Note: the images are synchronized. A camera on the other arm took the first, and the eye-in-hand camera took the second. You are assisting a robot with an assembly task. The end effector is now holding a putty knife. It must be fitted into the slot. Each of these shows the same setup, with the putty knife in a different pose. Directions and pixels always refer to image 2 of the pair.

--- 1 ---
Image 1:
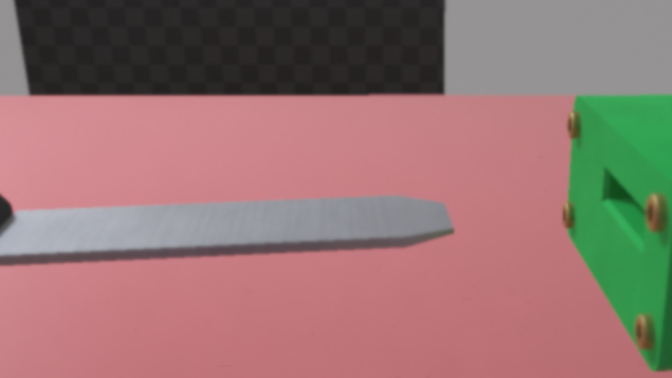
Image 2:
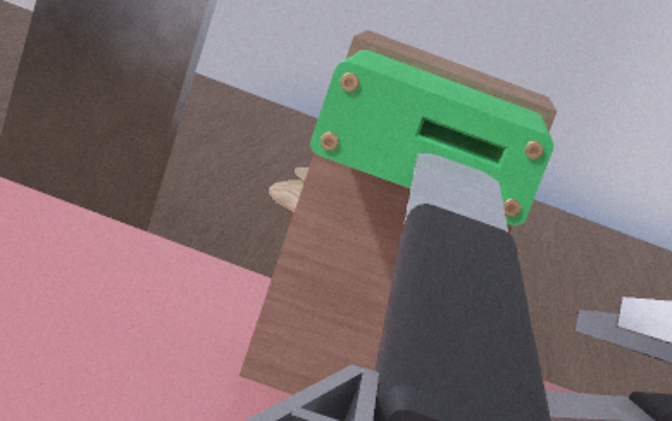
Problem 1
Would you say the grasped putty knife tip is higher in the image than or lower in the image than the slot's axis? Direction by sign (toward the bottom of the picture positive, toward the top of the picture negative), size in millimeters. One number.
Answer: +1.2
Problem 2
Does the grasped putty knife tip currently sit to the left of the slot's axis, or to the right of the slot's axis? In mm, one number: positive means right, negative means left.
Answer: -0.5
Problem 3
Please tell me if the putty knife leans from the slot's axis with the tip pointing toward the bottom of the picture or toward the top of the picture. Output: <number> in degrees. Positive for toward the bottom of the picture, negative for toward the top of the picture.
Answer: -1

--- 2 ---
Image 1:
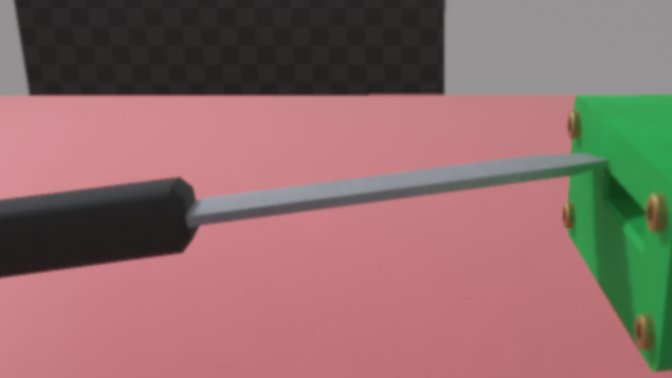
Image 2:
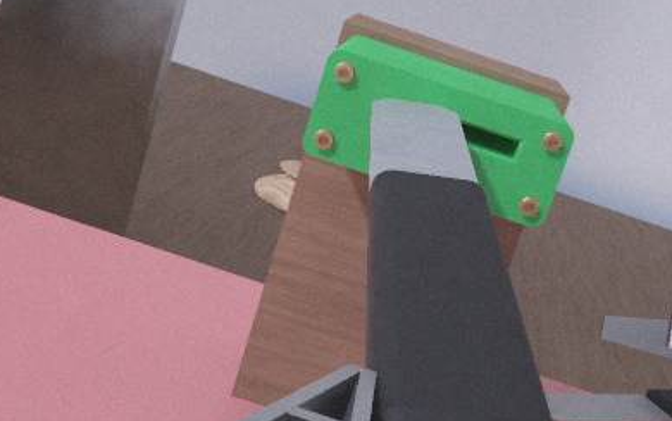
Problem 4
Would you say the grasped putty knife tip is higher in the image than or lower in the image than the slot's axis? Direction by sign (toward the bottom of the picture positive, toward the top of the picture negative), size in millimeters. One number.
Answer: -9.1
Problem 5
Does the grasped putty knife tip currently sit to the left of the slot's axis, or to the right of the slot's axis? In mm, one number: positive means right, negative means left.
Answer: -15.6
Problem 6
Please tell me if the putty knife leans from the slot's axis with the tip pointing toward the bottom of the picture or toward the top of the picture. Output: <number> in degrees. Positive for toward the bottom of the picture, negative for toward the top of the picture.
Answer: -7

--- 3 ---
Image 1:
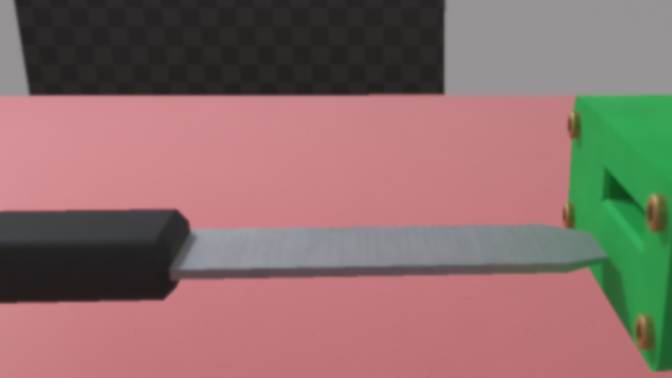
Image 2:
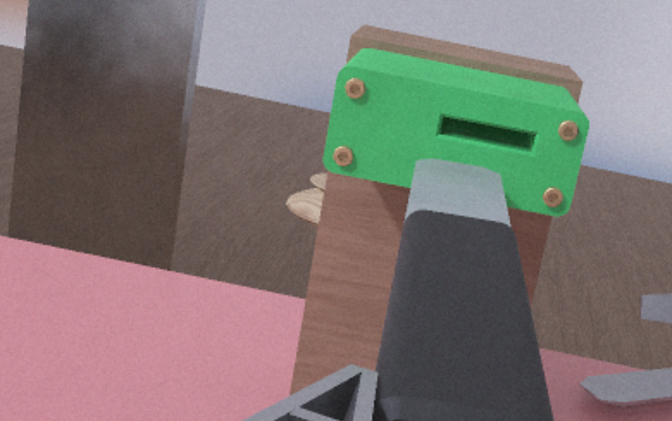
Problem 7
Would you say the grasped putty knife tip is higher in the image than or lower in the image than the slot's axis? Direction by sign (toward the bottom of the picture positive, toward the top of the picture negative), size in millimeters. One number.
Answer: +7.8
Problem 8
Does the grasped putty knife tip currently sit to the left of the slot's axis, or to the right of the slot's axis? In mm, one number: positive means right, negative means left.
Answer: -8.1
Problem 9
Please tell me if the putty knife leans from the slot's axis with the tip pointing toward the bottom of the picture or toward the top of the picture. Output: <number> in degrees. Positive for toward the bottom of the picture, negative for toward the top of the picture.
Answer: 0
